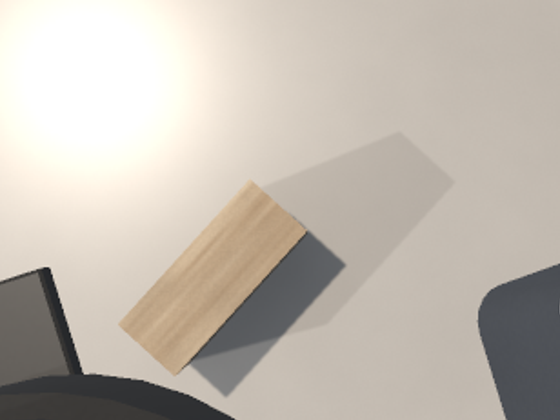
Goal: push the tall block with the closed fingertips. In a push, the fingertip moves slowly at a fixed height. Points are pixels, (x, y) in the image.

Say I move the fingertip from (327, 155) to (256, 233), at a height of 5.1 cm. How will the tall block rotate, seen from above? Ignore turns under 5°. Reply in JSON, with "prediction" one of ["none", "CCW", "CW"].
{"prediction": "none"}
